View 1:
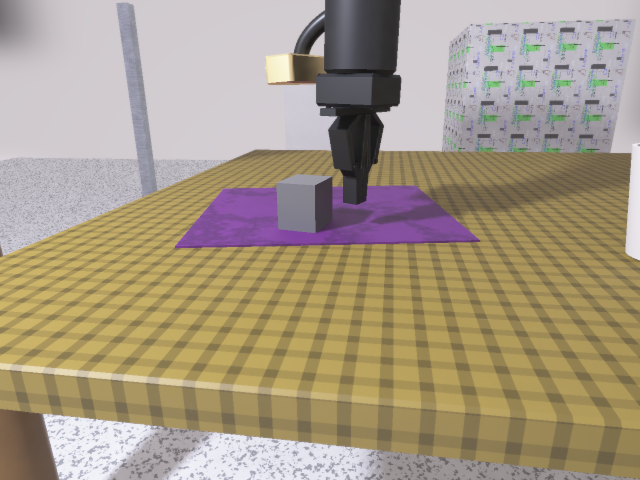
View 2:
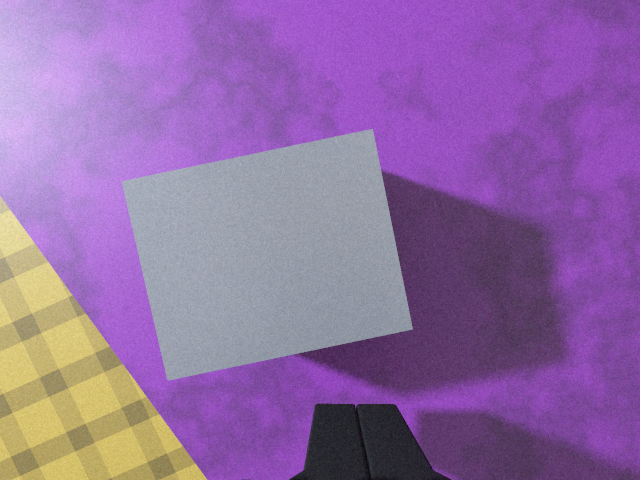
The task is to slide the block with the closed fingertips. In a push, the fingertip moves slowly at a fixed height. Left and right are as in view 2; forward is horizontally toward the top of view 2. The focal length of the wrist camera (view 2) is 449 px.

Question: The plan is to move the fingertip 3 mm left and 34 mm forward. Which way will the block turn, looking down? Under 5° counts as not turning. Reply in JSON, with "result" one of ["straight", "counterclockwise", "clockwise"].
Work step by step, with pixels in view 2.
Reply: The push goes from [355, 434] to [341, 290].
In view 2, it goes mostly up.
The center of mass is at [278, 248].
The push's line passes right of the center of mass.
Pushing up, right of the center of mass, turns it counterclockwise.
Answer: {"result": "counterclockwise"}

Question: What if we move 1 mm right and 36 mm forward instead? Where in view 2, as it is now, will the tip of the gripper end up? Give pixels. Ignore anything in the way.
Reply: [359, 283]
